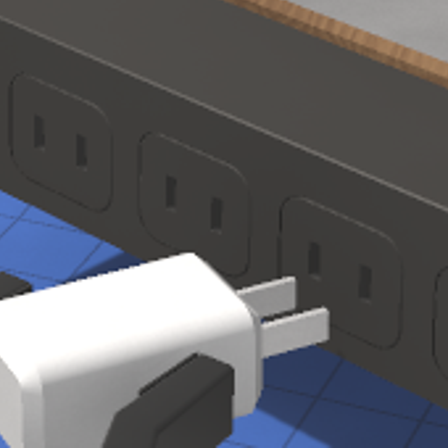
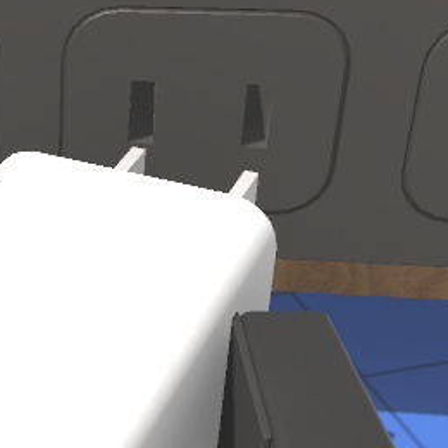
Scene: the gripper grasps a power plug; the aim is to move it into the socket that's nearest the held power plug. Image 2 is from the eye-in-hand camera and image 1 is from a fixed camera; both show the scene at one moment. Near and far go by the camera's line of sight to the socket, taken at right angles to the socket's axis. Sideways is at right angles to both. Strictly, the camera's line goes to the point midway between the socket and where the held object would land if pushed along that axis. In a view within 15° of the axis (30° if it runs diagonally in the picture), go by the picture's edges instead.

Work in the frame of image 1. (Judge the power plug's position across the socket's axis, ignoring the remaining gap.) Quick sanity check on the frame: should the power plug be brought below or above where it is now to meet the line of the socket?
Above

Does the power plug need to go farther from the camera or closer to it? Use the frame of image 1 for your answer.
Closer to the camera, by 3.4 mm.

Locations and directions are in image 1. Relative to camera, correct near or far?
Near

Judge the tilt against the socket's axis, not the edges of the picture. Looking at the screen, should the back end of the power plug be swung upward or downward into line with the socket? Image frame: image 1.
downward

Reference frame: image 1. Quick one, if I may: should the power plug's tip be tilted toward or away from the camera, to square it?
Away

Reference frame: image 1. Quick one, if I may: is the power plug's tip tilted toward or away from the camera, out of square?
Toward
